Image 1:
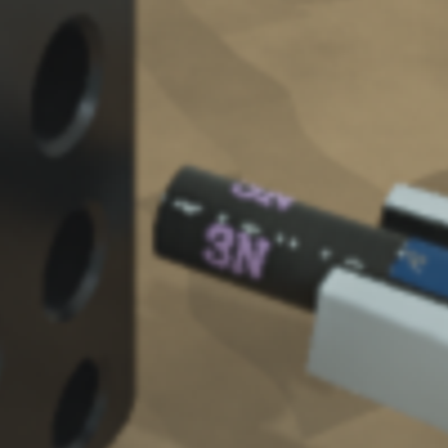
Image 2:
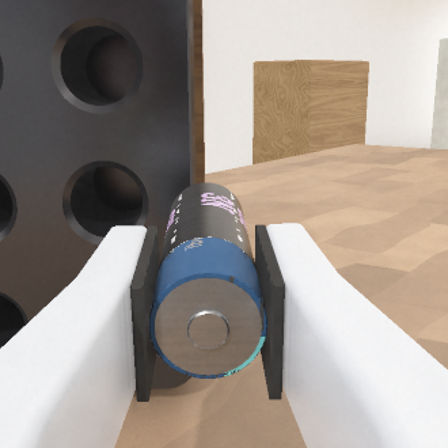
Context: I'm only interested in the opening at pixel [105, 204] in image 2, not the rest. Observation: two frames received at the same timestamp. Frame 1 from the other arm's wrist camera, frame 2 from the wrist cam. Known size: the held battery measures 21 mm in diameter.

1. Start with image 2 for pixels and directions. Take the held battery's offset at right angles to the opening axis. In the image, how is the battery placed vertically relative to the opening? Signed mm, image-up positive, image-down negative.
-2.8 mm
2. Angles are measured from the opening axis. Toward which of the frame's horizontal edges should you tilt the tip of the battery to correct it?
Toward the bottom edge
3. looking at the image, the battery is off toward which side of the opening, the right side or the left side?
the right side
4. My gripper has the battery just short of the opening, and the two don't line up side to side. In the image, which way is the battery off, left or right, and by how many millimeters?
Right, 29.7 mm
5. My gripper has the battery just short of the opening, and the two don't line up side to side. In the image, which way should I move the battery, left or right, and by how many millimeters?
Left, 29.7 mm
